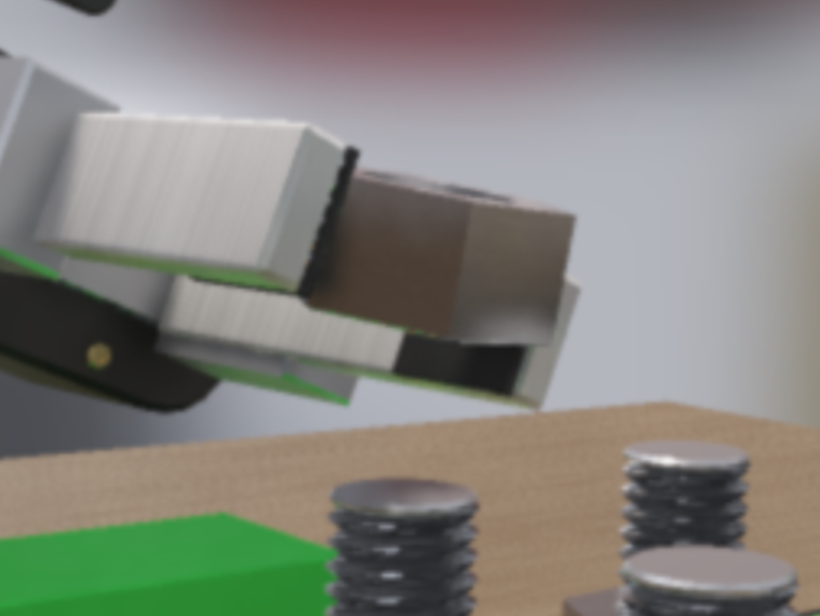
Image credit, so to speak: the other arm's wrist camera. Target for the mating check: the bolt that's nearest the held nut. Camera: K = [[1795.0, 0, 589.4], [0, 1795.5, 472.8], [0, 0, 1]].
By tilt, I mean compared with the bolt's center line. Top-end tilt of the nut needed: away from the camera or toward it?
The top end needs tilting 1.8° away from the camera.

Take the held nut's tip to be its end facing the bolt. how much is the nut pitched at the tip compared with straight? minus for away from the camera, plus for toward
-1.8°

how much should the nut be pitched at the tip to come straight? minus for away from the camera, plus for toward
+1.8°

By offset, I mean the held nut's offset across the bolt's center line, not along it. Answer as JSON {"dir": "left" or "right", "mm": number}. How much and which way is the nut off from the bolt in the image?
{"dir": "right", "mm": 1.4}

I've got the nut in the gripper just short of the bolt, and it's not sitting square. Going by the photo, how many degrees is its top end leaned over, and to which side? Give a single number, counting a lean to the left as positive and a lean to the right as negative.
-8.6°

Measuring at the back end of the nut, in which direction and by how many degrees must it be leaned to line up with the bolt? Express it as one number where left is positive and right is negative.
+8.6°

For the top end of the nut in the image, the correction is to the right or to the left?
left
